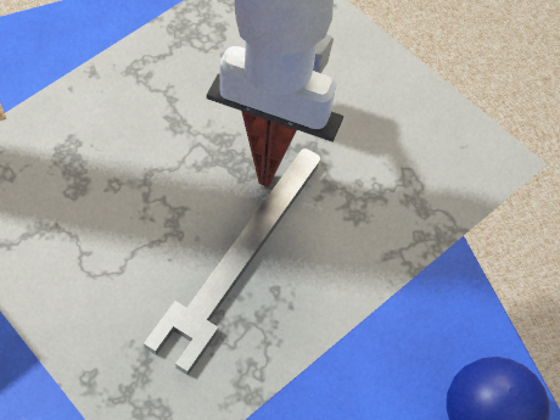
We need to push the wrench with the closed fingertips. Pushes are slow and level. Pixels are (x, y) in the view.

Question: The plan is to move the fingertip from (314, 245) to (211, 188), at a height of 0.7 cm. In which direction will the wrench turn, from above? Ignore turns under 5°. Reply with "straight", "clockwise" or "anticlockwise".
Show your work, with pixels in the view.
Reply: In the view, it goes mostly left.
The center of mass is at (236, 260).
The push's line passes above the center of mass.
Pushing left, above the center of mass, turns it counterclockwise.
Answer: anticlockwise
